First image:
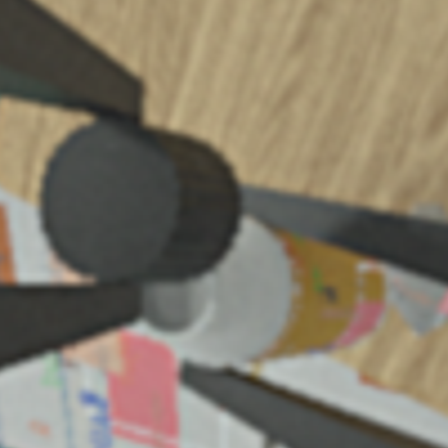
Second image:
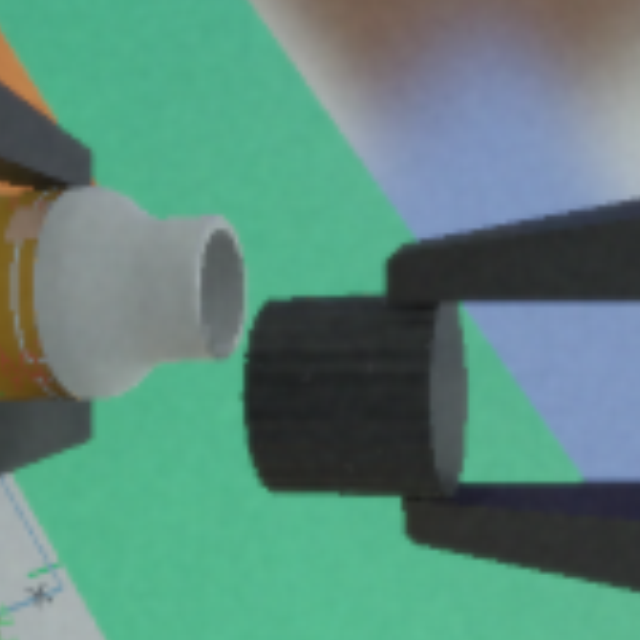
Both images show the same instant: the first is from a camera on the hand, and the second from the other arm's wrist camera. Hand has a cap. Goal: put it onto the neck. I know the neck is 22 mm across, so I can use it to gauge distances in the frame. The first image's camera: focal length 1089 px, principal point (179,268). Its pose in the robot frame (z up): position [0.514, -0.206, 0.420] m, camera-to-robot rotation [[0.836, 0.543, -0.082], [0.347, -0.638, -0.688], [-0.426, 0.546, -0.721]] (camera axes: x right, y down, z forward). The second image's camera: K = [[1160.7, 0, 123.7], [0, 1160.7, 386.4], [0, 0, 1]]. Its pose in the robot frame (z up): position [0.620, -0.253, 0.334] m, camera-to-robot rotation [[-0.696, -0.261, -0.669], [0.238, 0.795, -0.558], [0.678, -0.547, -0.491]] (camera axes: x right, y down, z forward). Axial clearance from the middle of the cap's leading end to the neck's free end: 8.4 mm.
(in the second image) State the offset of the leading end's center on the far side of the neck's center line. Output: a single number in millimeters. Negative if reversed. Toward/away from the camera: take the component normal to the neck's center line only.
-1
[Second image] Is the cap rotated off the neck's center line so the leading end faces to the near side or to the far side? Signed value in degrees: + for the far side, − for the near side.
-0.1
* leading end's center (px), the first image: (176,209)
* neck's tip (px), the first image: (170,288)
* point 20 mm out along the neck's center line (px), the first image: (117,288)
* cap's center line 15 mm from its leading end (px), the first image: (136,203)
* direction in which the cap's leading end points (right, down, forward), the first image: [0.48, 0.02, 0.88]
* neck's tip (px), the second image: (223,288)
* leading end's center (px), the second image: (275,395)
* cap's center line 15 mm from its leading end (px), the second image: (376,395)
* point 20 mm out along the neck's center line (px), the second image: (354,282)
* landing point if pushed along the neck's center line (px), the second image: (222,395)
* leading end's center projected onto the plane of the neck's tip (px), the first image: (196,212)
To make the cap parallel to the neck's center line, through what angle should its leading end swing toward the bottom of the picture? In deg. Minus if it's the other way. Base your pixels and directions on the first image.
0.3
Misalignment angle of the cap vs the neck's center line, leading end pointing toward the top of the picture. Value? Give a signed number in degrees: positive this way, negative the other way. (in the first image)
0.3
